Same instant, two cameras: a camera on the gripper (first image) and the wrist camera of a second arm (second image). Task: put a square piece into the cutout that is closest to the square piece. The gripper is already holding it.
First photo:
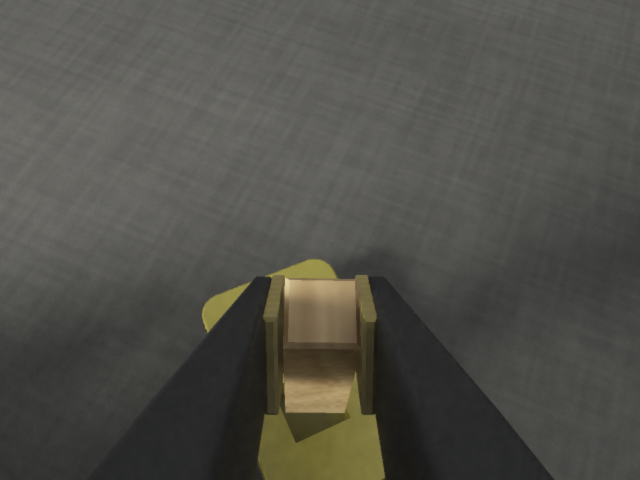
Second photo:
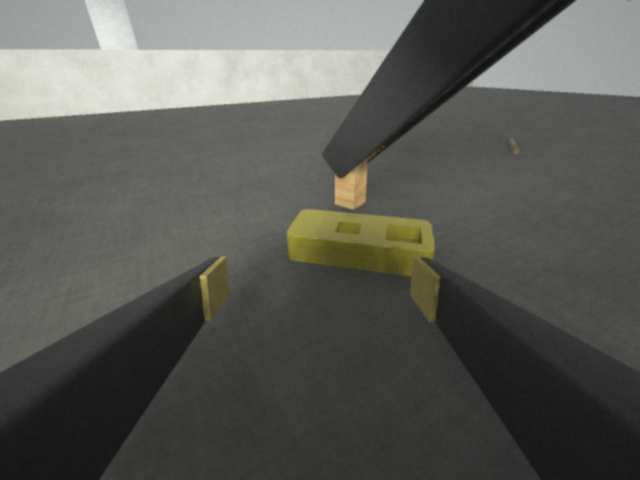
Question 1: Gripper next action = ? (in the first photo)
Turn the square piece 25° counterclockwise, as seen from its top. Then guide it straight in.
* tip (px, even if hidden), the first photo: (315, 384)
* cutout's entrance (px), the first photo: (311, 402)
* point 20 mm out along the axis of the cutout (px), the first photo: (314, 374)
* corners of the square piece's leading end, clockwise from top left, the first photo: (290, 360), (339, 360), (340, 410), (289, 409)
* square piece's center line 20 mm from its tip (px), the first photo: (318, 348)
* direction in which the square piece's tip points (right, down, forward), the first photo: [-0.04, 0.50, 0.86]
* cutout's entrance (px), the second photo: (348, 227)
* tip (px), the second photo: (350, 204)
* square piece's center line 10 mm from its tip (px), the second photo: (350, 185)
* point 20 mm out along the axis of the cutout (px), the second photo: (350, 193)
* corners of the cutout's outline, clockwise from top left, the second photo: (339, 221), (361, 223), (358, 234), (334, 232)
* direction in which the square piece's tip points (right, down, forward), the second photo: [0.03, 0.85, 0.52]
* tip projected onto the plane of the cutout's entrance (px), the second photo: (349, 227)
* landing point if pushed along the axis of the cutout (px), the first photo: (312, 403)
